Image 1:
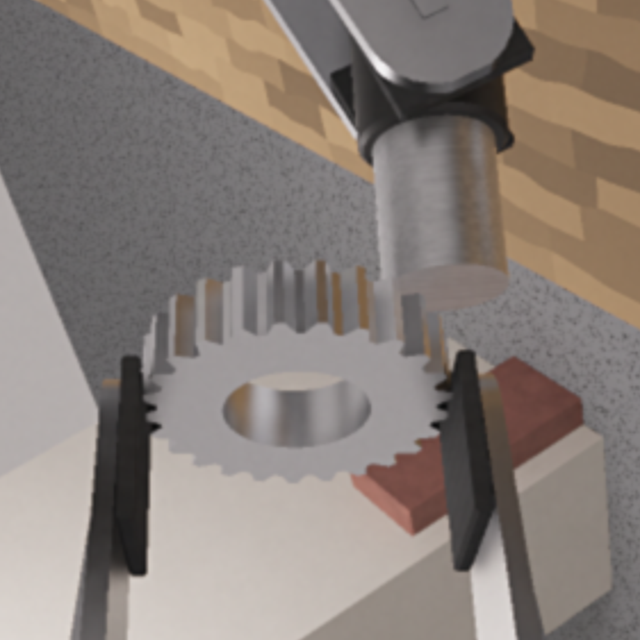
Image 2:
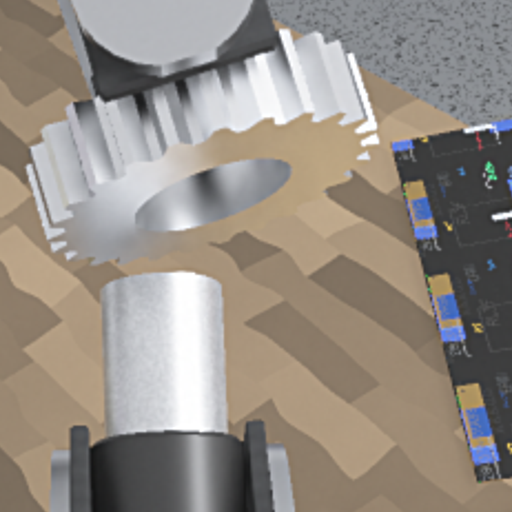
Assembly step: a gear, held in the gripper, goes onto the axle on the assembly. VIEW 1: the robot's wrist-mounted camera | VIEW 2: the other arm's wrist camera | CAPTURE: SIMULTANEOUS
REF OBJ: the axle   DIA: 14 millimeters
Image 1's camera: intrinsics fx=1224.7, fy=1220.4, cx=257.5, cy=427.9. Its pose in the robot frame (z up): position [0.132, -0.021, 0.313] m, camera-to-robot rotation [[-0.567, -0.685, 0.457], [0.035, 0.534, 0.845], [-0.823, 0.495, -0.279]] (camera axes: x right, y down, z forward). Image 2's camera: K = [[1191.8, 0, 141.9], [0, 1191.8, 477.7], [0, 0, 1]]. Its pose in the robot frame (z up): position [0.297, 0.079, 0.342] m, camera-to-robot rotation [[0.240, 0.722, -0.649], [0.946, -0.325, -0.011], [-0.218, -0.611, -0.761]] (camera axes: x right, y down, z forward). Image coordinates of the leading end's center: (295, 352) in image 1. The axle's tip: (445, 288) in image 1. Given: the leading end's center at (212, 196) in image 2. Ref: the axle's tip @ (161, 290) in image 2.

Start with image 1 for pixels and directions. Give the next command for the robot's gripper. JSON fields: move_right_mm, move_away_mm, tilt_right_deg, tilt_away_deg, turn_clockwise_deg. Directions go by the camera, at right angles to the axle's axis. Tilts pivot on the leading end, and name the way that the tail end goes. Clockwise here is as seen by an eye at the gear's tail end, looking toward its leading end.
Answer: {"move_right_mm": 17.4, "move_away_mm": -4.5, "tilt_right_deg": 0, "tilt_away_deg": 15, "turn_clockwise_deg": 0}
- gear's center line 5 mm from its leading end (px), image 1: (296, 389)
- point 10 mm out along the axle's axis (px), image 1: (453, 374)
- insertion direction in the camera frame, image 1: [-0.04, -0.96, 0.27]
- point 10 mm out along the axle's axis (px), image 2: (158, 206)
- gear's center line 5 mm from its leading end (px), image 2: (198, 151)
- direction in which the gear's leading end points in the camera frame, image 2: [0.28, 0.95, -0.11]
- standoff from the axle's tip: 4.6 mm
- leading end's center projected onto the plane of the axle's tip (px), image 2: (214, 240)
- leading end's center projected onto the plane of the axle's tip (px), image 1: (293, 315)
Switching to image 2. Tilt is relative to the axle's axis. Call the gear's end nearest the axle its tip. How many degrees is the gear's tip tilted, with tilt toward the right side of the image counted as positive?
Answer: 15°
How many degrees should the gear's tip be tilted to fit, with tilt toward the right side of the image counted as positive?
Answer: -15°
